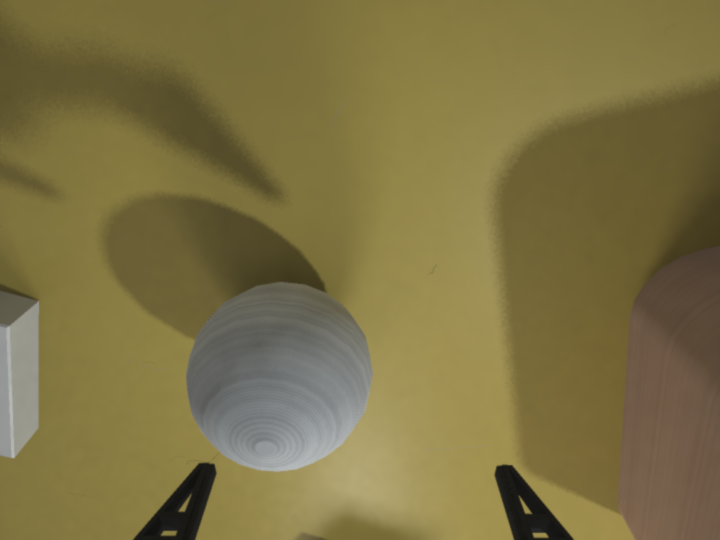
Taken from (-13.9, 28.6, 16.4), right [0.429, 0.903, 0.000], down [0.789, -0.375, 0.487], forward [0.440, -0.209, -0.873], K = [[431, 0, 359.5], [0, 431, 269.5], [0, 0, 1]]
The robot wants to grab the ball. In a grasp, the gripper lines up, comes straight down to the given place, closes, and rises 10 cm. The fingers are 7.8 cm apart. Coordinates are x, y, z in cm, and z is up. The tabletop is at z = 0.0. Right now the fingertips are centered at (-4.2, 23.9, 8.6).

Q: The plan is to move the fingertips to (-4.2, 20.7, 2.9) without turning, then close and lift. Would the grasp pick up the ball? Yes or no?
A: Yes

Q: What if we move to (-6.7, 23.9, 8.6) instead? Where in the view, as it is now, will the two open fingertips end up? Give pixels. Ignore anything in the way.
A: (160, 411) and (467, 413)

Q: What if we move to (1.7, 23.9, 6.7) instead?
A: (321, 516) and (527, 517)

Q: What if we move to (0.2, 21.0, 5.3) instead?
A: (241, 481) and (433, 482)

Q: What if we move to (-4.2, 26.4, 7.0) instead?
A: (300, 397) and (560, 399)
